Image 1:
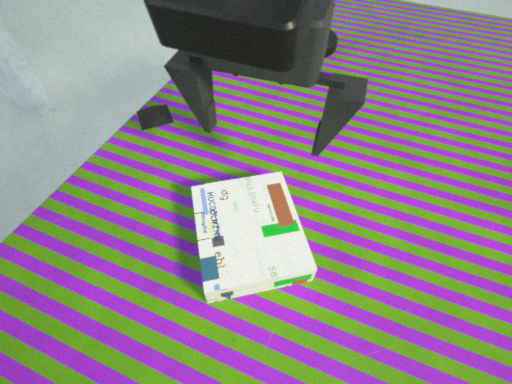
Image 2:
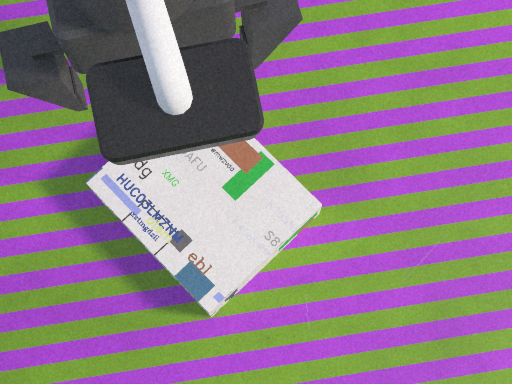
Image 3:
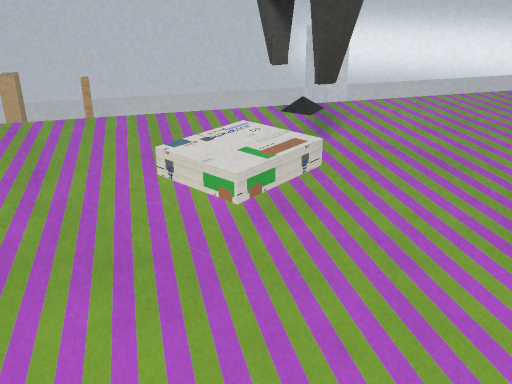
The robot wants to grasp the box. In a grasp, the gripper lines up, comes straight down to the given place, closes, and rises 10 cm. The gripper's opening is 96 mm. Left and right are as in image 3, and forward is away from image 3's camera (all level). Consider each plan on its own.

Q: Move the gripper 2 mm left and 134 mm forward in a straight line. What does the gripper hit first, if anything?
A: Nothing

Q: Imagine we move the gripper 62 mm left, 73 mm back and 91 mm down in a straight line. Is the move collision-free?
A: No.

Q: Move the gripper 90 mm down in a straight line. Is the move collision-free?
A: No
